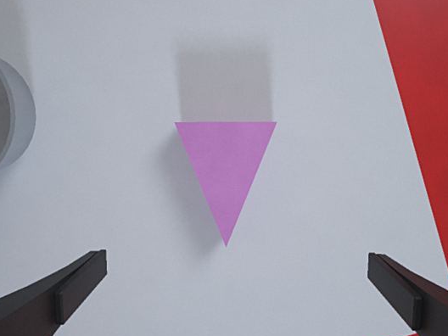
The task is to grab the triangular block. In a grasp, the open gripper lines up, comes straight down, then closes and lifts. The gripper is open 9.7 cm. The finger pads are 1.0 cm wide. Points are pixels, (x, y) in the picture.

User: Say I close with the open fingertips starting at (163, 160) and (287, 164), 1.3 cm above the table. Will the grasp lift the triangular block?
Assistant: Yes
